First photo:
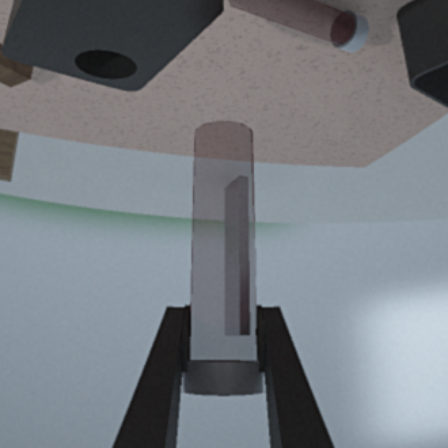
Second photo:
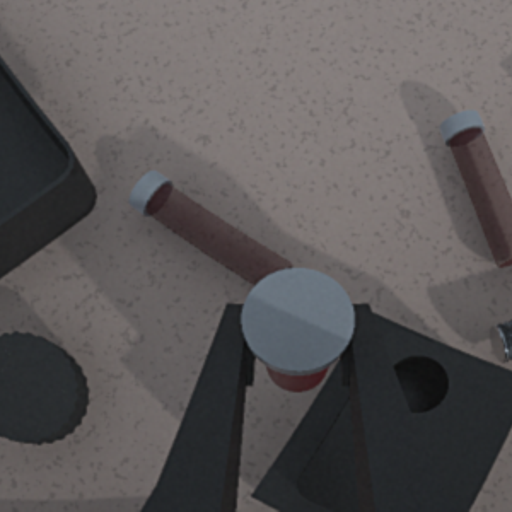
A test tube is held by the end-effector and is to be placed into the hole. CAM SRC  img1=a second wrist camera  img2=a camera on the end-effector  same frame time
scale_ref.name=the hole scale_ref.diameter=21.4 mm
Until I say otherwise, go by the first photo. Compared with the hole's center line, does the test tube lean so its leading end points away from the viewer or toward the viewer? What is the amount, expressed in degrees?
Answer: 1.3 deg away
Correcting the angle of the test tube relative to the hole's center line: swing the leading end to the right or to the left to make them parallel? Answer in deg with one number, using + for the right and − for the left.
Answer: -0.2
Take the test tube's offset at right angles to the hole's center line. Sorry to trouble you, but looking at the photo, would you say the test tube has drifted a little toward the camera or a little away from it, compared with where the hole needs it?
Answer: away
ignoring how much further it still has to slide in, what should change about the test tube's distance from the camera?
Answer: make it closer
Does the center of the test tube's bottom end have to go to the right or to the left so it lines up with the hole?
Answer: Left
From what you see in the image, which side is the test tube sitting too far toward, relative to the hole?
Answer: The right
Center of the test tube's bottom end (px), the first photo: (223, 130)
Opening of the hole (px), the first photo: (105, 65)
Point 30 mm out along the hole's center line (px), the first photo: (95, 148)
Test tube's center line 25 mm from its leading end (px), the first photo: (223, 204)
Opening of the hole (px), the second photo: (417, 384)
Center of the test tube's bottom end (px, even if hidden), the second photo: (297, 364)
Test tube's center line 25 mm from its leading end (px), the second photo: (297, 354)
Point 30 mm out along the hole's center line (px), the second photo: (432, 373)
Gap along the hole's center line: 20.5 mm
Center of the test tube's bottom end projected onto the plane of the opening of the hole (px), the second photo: (297, 372)
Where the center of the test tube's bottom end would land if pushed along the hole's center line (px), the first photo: (223, 75)
